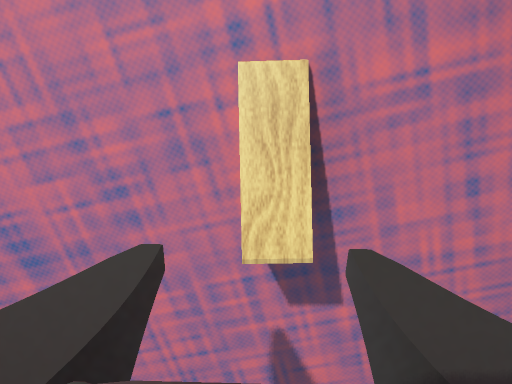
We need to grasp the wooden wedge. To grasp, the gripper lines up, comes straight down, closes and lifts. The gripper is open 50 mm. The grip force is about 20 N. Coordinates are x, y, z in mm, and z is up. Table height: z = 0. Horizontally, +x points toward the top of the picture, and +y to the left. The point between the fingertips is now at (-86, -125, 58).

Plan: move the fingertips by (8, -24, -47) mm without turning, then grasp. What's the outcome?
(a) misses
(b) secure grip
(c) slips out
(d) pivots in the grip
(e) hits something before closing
e

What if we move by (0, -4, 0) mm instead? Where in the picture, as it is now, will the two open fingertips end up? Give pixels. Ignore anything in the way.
(180, 256) and (363, 261)

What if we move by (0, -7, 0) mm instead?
(191, 256) and (374, 261)
